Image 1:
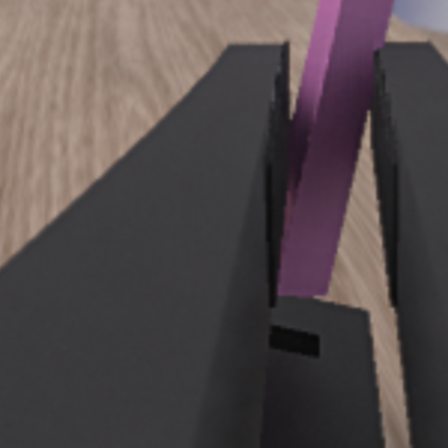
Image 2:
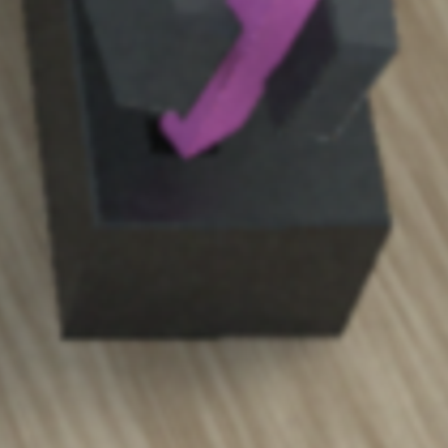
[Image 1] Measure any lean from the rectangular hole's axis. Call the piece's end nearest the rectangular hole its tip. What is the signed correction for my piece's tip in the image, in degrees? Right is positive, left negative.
-2°
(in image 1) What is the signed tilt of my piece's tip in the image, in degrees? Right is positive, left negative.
2°
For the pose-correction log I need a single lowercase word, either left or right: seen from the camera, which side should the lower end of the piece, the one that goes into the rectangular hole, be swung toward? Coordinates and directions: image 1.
left
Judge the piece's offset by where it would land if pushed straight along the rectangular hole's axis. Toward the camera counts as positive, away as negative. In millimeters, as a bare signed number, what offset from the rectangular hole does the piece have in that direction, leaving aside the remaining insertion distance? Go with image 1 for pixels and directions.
-1.8
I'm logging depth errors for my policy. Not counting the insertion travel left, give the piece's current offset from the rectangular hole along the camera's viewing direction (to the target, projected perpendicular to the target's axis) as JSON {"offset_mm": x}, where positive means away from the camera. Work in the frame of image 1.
{"offset_mm": 1.8}
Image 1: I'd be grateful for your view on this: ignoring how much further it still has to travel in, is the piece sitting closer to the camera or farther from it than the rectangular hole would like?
farther
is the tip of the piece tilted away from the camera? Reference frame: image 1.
no
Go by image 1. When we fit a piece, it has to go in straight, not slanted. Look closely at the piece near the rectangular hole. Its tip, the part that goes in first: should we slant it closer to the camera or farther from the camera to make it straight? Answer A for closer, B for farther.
B
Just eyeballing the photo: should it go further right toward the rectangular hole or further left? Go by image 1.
It should go further right.
